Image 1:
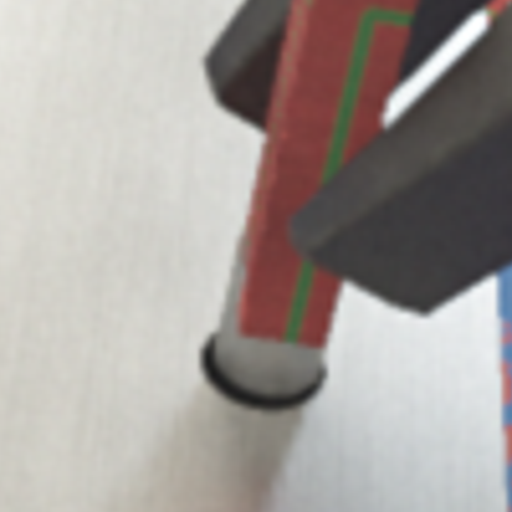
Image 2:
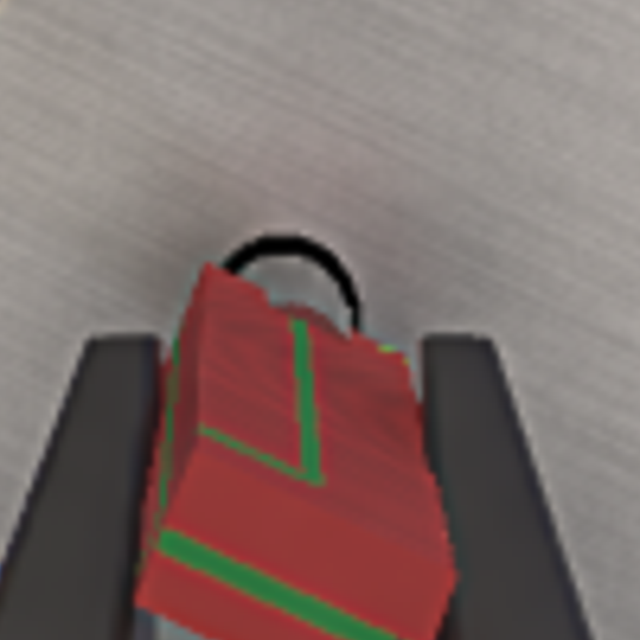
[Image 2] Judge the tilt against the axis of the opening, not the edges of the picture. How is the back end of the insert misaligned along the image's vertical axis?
Tilted down

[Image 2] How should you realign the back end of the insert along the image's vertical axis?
Tilt it up

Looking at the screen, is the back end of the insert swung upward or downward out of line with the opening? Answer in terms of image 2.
downward

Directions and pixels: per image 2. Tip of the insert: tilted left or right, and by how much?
Left by 2°
